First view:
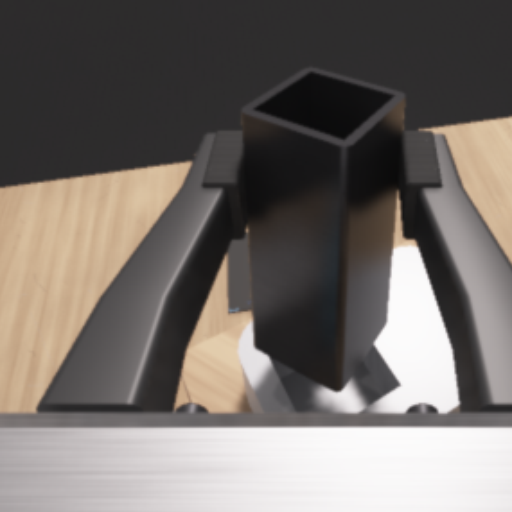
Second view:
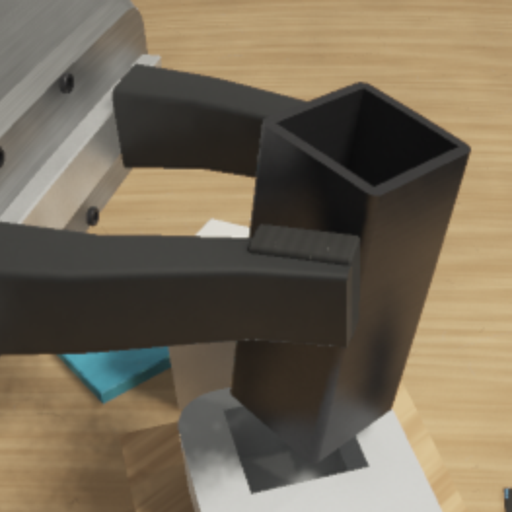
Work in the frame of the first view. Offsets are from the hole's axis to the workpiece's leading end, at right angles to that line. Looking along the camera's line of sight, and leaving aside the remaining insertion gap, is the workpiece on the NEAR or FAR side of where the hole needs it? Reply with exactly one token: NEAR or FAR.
FAR
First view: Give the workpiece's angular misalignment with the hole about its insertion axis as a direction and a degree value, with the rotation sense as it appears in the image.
anticlockwise 29 deg
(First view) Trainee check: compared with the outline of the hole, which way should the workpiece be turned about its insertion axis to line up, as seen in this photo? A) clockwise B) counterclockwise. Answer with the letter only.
A
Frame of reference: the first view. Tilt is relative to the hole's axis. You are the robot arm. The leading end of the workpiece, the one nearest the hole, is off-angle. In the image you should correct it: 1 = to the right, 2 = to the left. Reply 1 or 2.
1
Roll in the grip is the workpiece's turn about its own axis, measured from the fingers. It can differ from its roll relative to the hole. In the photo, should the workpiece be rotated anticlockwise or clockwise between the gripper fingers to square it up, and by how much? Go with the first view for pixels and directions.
It should be rotated 30° anticlockwise between the fingers.
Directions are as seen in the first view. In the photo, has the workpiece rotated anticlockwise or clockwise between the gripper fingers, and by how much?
It has rotated 30° clockwise between the fingers.
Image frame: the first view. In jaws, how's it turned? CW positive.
+30°
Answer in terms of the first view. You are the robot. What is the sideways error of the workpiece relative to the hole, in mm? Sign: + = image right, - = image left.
-2.6 mm
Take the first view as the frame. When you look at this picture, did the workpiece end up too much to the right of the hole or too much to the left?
left
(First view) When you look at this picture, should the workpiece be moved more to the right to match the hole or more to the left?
right
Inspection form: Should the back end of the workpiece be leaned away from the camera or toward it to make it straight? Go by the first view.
The back end should be leaned 10° toward the camera.
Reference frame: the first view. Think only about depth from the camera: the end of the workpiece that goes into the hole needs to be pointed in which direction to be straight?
Away from the camera
